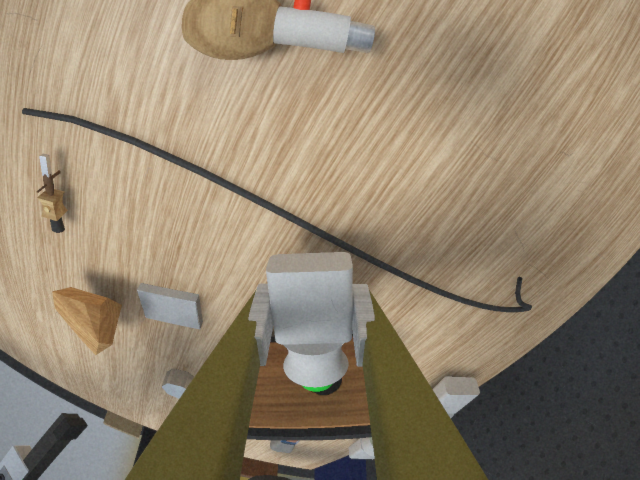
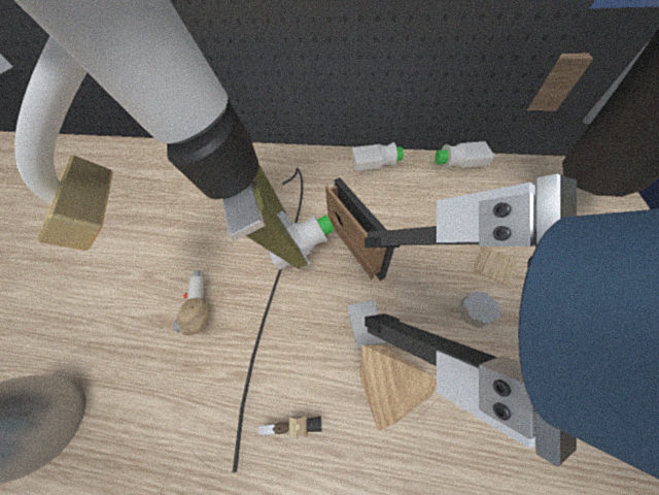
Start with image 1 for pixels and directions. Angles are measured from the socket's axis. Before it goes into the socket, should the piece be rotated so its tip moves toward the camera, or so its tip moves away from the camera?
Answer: It should be rotated so its tip moves away from the camera.
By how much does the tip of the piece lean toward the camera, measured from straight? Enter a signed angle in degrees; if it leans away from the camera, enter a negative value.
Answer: 11.7°
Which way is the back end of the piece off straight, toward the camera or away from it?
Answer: Away from the camera, by 11.7°.
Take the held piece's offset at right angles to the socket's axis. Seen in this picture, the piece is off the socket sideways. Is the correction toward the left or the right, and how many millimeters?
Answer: Toward the right, 4.1 mm
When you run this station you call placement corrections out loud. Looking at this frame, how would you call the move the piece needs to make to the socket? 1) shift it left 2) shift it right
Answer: 2
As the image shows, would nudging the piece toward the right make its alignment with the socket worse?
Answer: No
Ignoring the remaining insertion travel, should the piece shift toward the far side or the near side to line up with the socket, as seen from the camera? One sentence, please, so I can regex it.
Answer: It should shift toward the far side.
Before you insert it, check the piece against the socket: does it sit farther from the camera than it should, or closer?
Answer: Closer
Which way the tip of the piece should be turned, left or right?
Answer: It should be turned to the right.
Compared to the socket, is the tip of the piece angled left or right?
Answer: Left.
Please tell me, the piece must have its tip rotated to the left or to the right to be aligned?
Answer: To the right.
